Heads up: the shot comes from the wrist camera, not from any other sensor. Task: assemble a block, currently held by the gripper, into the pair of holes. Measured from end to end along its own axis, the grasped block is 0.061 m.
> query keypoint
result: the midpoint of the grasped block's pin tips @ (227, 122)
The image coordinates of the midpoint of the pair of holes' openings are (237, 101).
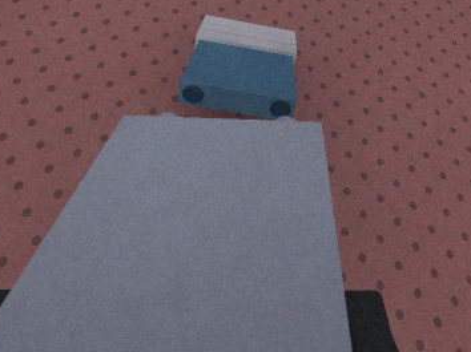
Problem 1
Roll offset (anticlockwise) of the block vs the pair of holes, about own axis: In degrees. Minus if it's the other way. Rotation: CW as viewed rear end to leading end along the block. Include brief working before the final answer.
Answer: Across its leading end, its midline runs from (157, 120) to (297, 125)
Matched to the pair of holes, that would run from (157, 110) to (295, 135)
So it's rolled about 11° anticlockwise
So: 11
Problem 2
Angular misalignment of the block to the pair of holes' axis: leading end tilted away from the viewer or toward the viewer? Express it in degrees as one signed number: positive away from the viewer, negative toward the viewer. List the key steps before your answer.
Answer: If it were straight, the block would be seen about 41° from end-on
It's seen about 44° from end-on
Its rear end leans 44 - 41 = 3° away from the viewer, so its leading end points toward the viewer
So: -3
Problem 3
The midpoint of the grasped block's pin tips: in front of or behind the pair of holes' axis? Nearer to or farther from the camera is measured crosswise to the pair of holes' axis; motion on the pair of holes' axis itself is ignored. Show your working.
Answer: Leading end at (227, 122), pair of holes at (237, 101)
Gap along the axis ≈ 29.7 mm
Pushed straight in, it lands at (237, 72)
Its miss has a component of 29.0 px toward the viewer
Scale that way ≈ 2.05 px/mm
Offset = 29.0 / 2.05 = 14.1 mm
So: In front
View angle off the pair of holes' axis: 37 degrees
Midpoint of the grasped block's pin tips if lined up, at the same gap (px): (227, 156)
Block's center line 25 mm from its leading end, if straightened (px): (213, 191)
